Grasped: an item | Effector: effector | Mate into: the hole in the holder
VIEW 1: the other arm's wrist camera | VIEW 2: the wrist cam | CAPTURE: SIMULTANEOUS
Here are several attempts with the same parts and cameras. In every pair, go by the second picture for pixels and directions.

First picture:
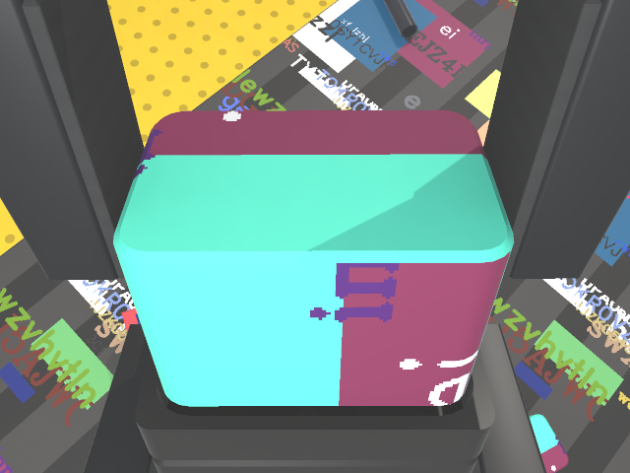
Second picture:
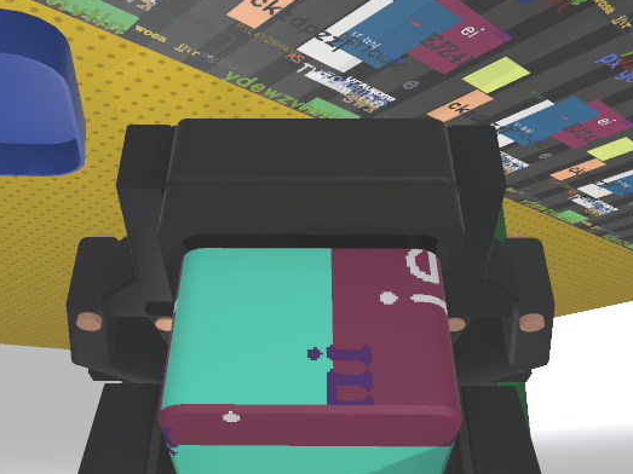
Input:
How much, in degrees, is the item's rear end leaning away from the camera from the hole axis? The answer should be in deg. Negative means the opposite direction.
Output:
0
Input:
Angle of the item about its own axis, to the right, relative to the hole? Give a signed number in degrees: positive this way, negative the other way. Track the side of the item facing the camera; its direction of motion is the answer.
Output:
0
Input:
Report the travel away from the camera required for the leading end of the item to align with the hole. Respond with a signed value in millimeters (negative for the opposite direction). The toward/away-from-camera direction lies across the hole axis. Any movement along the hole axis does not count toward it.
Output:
-0.6
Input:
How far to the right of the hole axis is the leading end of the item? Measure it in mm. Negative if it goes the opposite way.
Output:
0.0
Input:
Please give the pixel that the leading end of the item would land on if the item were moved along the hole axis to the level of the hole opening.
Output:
(310, 294)
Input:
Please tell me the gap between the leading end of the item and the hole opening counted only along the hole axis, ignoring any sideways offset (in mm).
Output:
0.5

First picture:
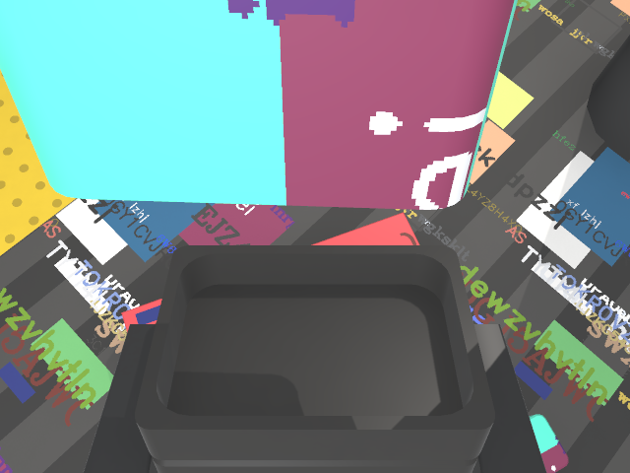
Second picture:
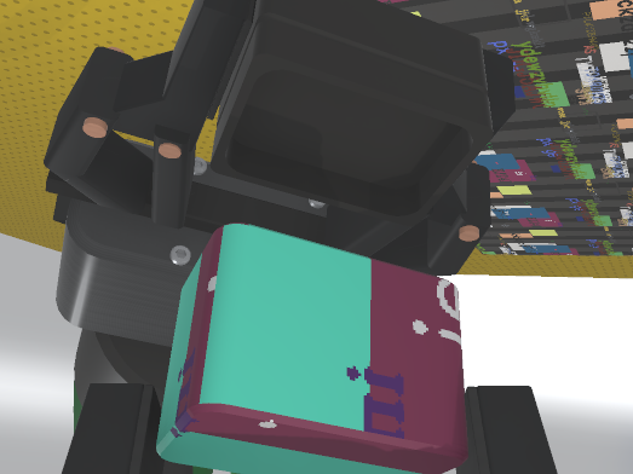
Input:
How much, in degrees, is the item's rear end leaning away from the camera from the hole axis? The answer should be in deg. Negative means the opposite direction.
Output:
+2
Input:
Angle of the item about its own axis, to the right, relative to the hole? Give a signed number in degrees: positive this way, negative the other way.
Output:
+2
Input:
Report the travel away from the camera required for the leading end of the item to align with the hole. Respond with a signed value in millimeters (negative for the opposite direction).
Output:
+3.0
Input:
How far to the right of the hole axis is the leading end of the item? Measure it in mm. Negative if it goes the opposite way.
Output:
-3.8
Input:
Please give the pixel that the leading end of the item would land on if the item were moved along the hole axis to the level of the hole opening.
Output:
(324, 138)
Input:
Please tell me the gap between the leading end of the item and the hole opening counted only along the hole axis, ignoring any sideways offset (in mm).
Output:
30.0
